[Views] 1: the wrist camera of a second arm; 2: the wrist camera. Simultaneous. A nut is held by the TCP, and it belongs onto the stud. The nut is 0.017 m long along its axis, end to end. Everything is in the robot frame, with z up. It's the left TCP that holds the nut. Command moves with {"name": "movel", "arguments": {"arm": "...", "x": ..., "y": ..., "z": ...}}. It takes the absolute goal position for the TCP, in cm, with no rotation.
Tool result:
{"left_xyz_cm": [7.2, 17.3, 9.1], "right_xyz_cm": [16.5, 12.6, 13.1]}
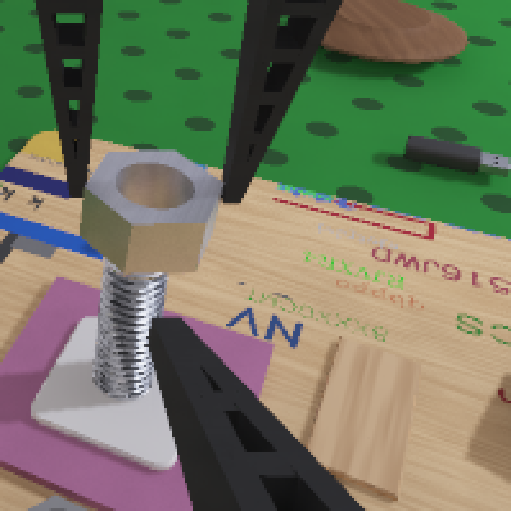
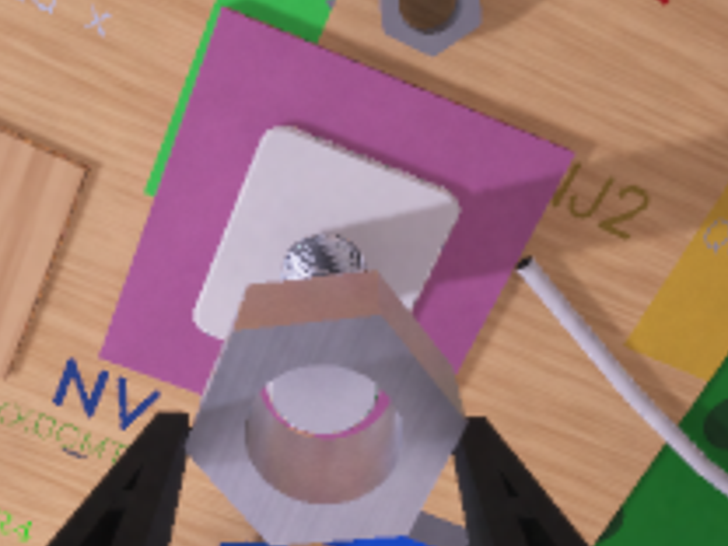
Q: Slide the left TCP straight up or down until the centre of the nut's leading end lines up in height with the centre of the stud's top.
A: {"name": "movel", "arguments": {"arm": "left", "x": 7.2, "y": 17.3, "z": 7.4}}
